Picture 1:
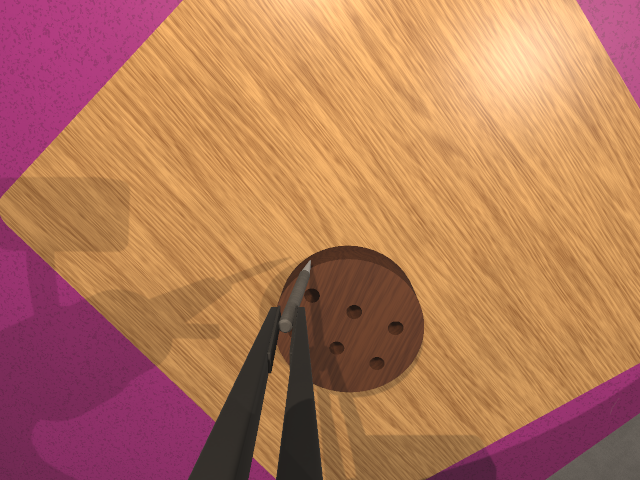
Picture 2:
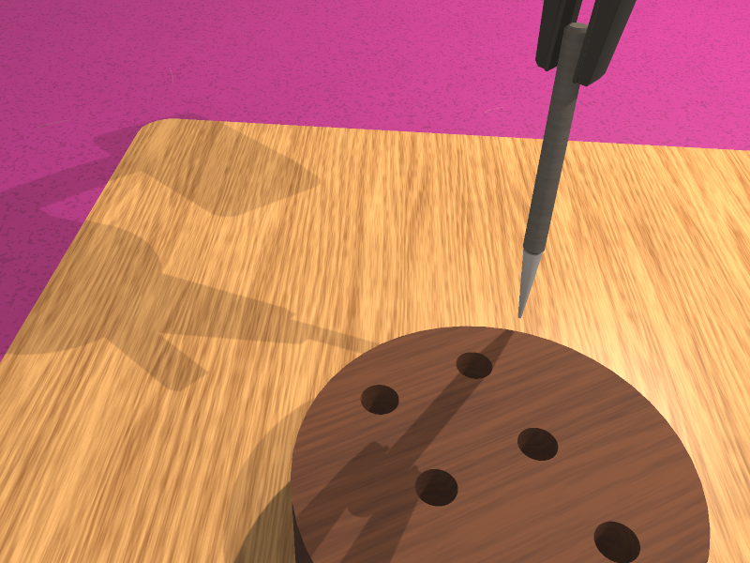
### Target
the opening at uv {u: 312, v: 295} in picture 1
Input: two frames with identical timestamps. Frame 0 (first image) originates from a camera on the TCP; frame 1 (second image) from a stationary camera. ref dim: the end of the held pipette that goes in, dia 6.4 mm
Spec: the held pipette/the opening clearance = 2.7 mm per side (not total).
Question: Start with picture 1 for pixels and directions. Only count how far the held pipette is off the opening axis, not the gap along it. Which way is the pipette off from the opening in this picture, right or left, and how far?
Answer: Left, 6 mm

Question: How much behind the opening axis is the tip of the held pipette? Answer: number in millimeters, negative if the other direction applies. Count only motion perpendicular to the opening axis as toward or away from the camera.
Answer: -28

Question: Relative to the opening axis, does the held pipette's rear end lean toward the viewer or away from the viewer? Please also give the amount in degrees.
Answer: toward, 2°

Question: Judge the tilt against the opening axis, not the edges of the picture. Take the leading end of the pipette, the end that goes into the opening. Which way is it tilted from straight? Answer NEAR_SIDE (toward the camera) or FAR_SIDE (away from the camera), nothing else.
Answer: FAR_SIDE

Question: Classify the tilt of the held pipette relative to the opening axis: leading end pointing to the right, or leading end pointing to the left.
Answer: right

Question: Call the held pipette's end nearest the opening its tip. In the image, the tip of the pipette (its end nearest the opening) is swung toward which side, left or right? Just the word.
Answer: right
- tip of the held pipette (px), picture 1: (310, 261)
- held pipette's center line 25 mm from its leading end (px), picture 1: (305, 272)
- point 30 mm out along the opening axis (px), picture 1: (308, 314)
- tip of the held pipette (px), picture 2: (519, 317)
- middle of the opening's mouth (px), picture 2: (474, 365)
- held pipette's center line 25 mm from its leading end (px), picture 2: (531, 258)
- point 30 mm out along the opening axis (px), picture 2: (487, 295)
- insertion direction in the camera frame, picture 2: [-0.05, 0.76, 0.64]
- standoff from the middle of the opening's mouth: 2 mm
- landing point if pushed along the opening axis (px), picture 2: (518, 320)
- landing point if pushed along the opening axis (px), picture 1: (310, 260)
